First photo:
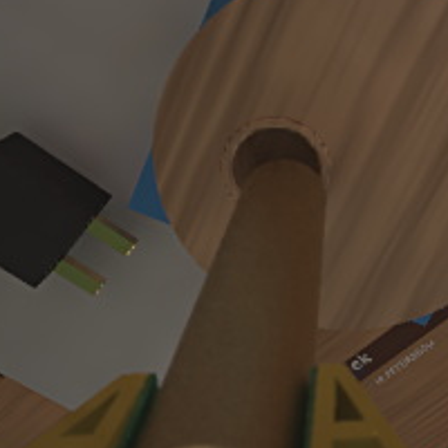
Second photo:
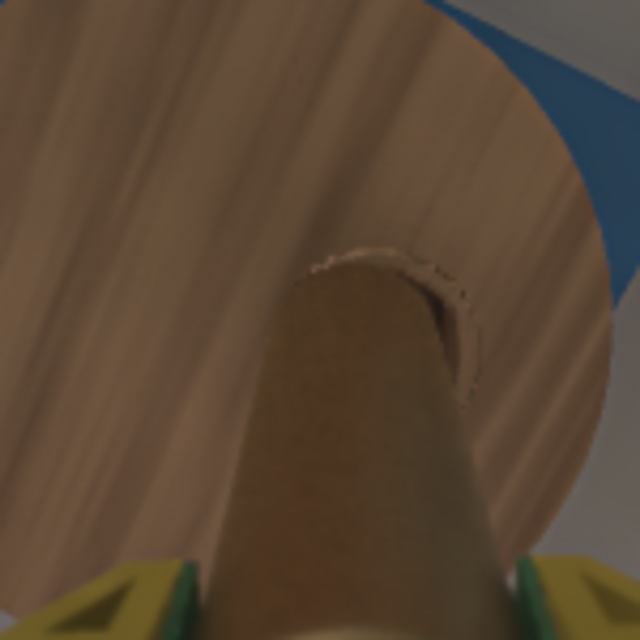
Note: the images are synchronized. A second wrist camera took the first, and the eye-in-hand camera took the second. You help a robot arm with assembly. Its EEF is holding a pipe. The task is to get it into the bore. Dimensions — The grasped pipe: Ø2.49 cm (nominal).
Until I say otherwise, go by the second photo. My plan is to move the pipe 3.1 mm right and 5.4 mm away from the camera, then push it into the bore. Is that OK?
Yes. It's already straight, so go ahead.
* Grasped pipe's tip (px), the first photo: [284, 198]
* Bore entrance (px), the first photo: [275, 170]
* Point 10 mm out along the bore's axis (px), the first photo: [270, 183]
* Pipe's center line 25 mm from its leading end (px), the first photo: [274, 241]
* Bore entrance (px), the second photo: [375, 357]
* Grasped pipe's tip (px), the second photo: [353, 345]
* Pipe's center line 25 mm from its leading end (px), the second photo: [354, 403]
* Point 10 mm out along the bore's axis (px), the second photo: [378, 377]
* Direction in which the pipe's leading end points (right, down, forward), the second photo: [0.01, -0.33, 0.94]
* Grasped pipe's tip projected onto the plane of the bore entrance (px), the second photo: [351, 327]
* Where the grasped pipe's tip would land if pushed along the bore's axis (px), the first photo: [288, 185]

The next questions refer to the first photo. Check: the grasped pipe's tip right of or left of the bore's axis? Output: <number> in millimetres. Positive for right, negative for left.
+5.1

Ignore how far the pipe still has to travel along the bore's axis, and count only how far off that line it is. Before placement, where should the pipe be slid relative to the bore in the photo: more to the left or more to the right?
It should be slid more to the left.

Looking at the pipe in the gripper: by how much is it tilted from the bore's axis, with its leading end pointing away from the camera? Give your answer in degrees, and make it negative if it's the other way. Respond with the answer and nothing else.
+0.4
